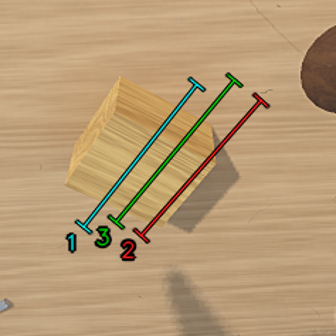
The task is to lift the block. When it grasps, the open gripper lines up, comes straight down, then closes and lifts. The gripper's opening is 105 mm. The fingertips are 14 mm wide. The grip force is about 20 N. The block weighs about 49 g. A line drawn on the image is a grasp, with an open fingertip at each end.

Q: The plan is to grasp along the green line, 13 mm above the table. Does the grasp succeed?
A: Yes
